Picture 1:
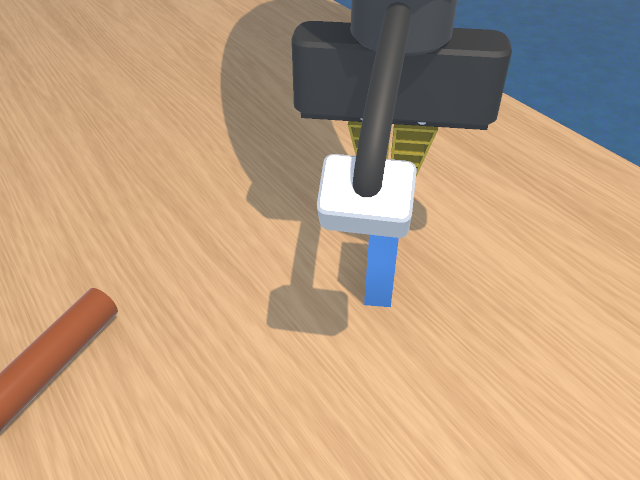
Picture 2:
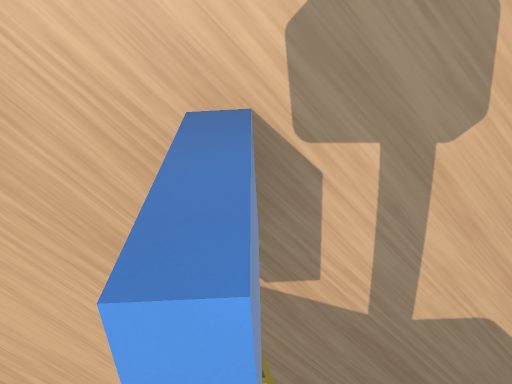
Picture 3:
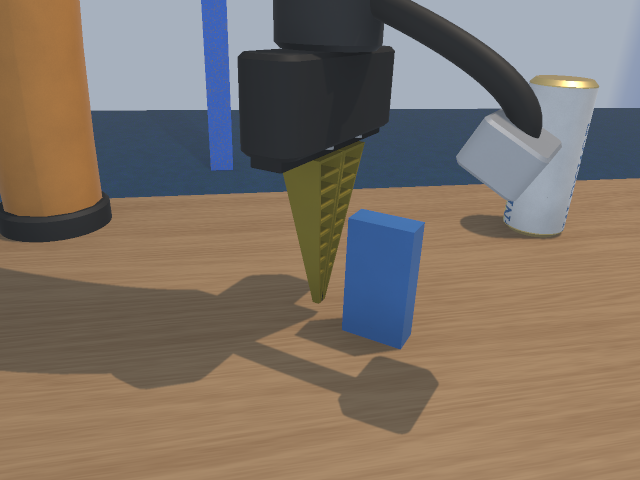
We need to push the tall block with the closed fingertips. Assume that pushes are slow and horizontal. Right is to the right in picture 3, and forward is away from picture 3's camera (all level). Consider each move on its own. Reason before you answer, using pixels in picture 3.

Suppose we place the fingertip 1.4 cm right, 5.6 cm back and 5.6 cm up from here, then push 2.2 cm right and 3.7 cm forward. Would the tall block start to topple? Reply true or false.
Center of mass: (381, 279)
Path: (349, 261) to (385, 233)
The push is 6.6 cm up, and the edge of the base is 0.9 cm past the center of mass.
Tipping takes table friction over about 0.1, and most tables have more.
Answer: true

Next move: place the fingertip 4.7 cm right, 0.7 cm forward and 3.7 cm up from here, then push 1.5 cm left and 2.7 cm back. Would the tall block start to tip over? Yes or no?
Center of mass: (381, 279)
Path: (396, 245) to (377, 263)
The push is 4.6 cm up, and the edge of the base is 0.9 cm past the center of mass.
Tipping takes table friction over about 0.2, and most tables have more.
Answer: Yes

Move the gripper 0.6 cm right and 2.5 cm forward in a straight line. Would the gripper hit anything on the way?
Path of the gripper's tip: (318, 300) to (328, 281)
Height above the table: 0.9 cm to 0.9 cm
Nothing is in the way.
Answer: No.
